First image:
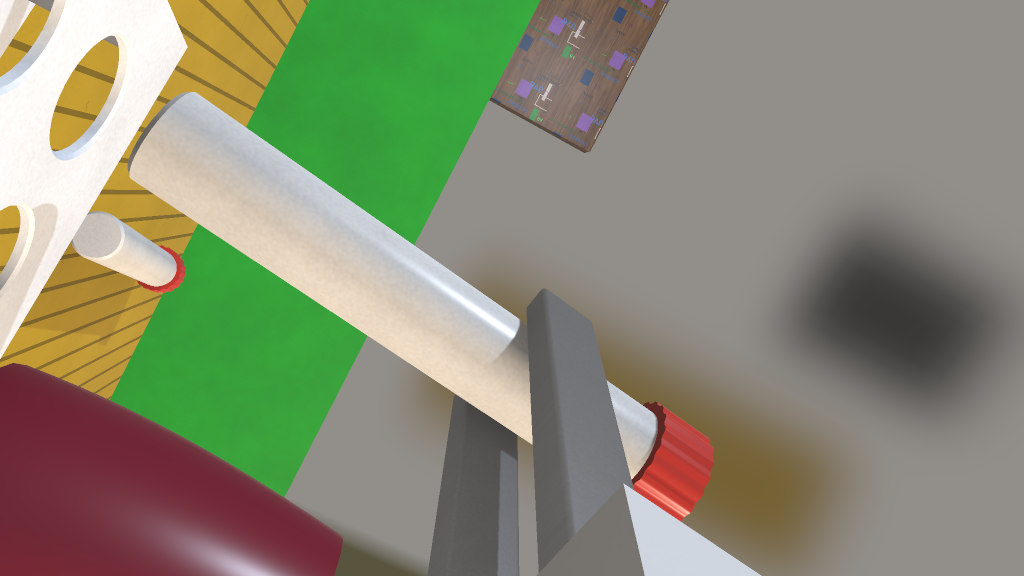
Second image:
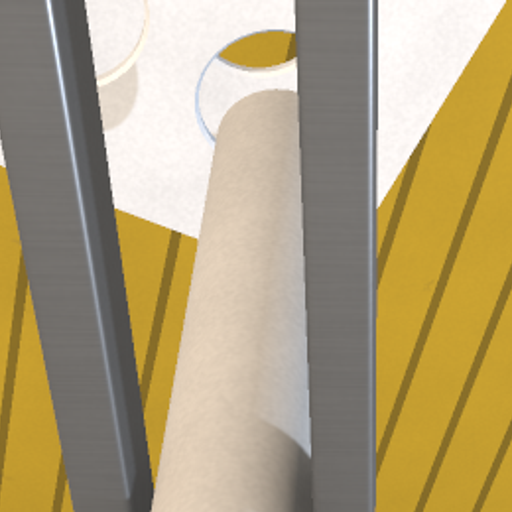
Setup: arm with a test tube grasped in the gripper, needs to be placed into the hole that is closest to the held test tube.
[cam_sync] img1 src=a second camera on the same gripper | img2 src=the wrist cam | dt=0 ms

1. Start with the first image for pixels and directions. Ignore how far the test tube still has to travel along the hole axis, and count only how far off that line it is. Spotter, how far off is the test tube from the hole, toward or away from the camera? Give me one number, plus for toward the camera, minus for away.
+0.7 mm

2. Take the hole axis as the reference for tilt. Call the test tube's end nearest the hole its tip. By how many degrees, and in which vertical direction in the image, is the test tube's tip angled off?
8° up

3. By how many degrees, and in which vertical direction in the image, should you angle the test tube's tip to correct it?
8° down

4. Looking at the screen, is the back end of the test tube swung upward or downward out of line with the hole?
downward

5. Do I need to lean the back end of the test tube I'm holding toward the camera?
Yes.
